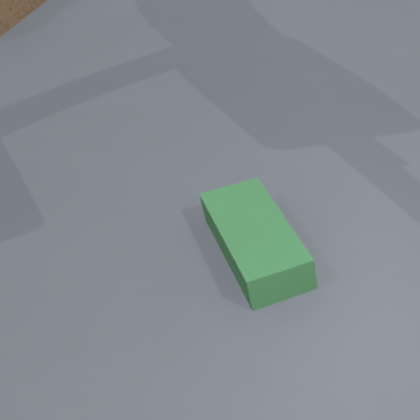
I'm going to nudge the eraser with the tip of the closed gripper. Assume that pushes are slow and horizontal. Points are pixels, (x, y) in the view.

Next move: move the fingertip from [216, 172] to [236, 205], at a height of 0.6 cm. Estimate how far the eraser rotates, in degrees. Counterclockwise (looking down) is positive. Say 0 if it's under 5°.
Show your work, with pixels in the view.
In the view, it goes mostly down.
The center of mass is at [255, 238].
The push's line passes through the center of mass.
Pushing down, through the center of mass, slides it with almost no turn.
Answer: 0
